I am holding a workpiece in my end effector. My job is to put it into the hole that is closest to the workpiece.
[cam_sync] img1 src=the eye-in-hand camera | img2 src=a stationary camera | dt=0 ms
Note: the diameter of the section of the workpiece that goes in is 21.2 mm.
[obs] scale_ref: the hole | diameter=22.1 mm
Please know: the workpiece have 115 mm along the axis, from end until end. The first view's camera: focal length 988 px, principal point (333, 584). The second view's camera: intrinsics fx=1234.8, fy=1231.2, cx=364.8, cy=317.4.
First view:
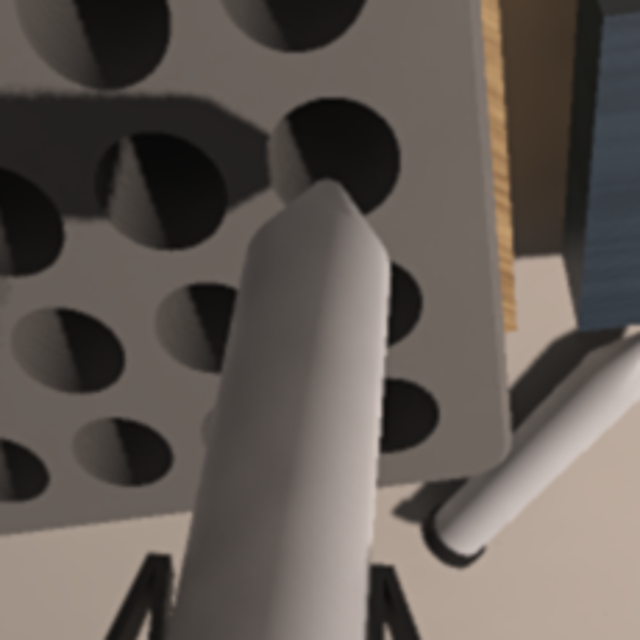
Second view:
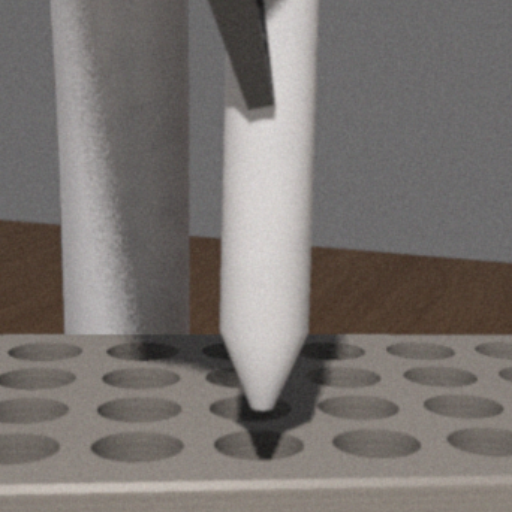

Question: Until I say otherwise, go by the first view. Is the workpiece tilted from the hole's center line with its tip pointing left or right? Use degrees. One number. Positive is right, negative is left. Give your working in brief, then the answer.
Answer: Tip at (327, 195)
50 mm back along its center line: (296, 426)
If it were straight, that would be at (325, 426)
The difference has a component of 29.3 px left
At about 7.87 px/mm, that's 29.3 / 7.87 = 3.7 mm
Its back end leans asin(3.7 / 50) = 4° that way, so its tip points right
Answer: 4

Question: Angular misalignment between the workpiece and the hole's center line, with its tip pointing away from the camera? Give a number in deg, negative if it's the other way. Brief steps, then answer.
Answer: Tip at (327, 195)
50 mm back along its center line: (296, 426)
If it were straight, that would be at (325, 426)
The difference has a component of 1.2 px away from the camera
At about 5.59 px/mm, that's 1.2 / 5.59 = 0.2 mm
Its back end leans asin(0.2 / 50) = 0° that way
Answer: 0

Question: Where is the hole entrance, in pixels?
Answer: (333, 163)

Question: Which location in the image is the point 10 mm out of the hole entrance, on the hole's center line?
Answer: (333, 199)

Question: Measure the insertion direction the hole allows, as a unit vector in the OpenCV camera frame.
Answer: [0.00, -0.81, 0.58]

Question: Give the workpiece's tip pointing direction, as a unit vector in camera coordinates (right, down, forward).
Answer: [0.08, -0.81, 0.58]

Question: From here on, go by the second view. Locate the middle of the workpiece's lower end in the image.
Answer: (262, 407)

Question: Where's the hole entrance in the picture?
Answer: (259, 444)

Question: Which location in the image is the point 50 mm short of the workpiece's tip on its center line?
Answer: (267, 202)

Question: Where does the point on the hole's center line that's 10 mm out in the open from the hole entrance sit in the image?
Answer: (259, 405)

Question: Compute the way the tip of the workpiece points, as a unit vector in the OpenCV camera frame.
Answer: [-0.04, 0.99, 0.16]

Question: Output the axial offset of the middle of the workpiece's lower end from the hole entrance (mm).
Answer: 9.3 mm

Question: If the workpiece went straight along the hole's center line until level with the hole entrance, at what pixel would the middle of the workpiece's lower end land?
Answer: (261, 443)

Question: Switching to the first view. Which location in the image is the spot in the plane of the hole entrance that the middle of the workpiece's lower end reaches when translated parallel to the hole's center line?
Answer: (328, 161)
